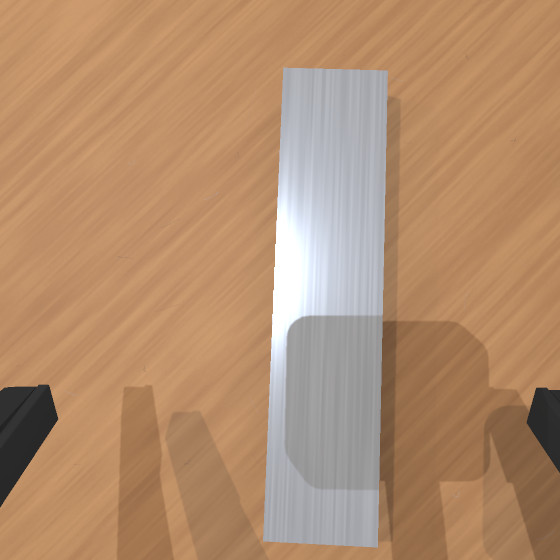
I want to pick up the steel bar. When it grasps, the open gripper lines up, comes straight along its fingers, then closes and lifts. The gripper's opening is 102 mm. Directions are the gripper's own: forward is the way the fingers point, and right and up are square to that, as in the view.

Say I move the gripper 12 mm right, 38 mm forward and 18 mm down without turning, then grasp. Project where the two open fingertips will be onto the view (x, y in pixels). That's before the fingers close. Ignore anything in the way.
[163, 367] and [497, 369]

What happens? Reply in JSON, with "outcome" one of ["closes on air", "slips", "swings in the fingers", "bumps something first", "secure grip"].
{"outcome": "secure grip"}
